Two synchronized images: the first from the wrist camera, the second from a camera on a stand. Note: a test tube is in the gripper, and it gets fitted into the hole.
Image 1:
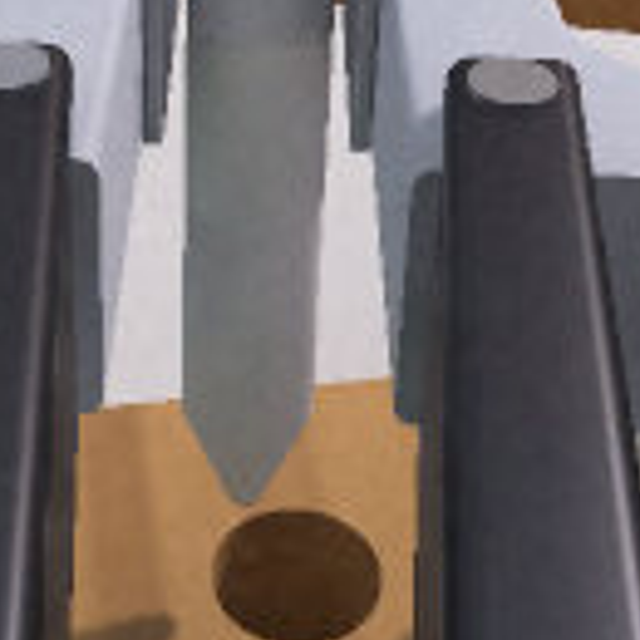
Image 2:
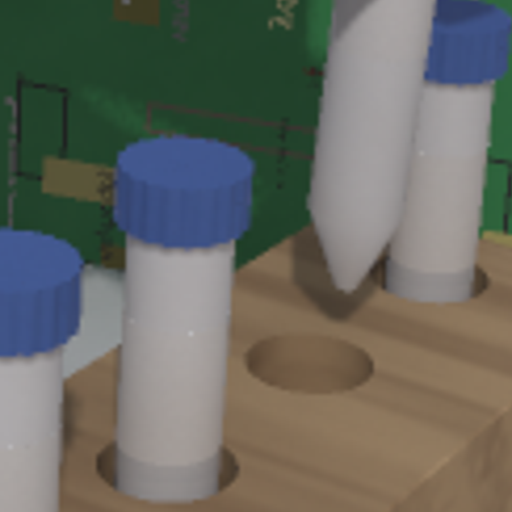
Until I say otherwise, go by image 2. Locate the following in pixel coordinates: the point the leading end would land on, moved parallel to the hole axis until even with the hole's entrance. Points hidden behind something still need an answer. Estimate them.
(340, 352)
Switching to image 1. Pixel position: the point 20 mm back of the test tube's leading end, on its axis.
(250, 300)
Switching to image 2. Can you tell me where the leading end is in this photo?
(345, 285)
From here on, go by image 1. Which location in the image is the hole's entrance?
(296, 574)
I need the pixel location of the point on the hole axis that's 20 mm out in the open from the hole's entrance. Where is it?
(305, 398)
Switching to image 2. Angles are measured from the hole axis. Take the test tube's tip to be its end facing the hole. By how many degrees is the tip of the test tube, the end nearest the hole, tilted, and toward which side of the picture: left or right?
3° to the left
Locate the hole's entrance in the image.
(309, 363)
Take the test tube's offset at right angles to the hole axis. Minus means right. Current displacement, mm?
-3 mm
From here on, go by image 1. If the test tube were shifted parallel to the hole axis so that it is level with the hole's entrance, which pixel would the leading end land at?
(241, 568)
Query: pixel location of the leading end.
(244, 495)
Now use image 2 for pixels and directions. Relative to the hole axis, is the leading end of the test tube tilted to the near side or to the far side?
far side
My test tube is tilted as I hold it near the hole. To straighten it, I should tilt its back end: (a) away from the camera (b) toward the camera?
a
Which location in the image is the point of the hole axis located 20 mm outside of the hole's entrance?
(322, 204)
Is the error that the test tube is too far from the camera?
Yes
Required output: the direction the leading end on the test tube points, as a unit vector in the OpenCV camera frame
[-0.14, 0.91, 0.39]
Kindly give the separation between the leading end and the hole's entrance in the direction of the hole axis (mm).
9 mm
